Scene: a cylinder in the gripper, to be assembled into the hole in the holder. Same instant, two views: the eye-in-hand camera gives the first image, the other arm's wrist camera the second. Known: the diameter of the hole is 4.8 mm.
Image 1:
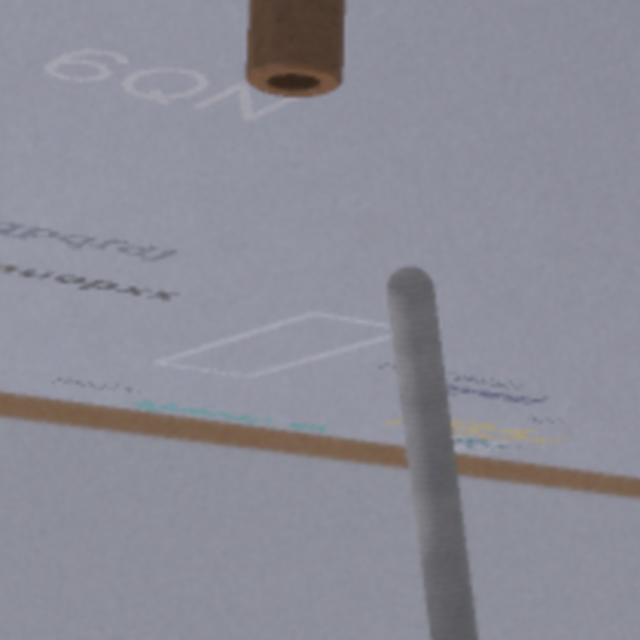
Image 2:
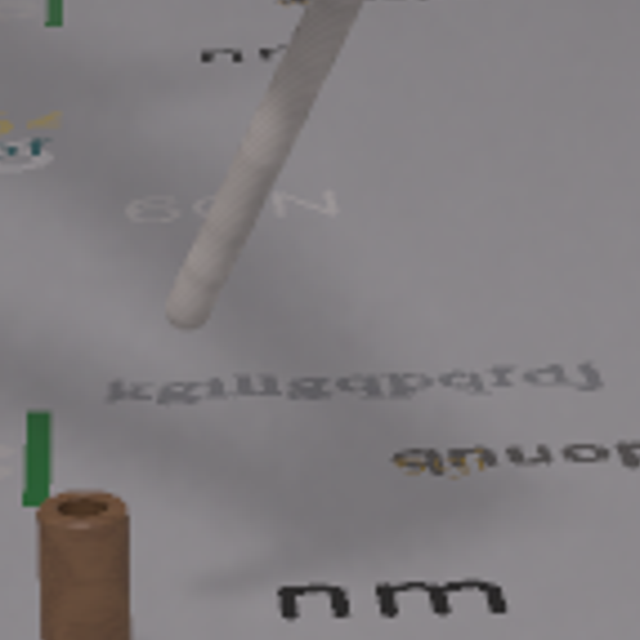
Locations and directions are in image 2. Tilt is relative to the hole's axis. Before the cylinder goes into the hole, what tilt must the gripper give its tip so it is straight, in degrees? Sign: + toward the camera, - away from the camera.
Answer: +17°
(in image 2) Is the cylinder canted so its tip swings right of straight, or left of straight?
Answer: Left
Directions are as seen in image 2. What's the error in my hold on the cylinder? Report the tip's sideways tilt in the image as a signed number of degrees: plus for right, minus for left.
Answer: -22°
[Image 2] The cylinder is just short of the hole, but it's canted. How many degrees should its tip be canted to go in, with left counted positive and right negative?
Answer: -22°
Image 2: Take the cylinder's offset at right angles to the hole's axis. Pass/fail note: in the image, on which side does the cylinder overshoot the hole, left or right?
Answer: Right
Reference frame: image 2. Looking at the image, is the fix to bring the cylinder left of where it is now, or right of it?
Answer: The fix is to bring it left.
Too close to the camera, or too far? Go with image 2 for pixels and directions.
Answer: Too far.
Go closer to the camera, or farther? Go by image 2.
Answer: Closer.
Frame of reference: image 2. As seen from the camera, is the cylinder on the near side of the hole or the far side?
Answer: far
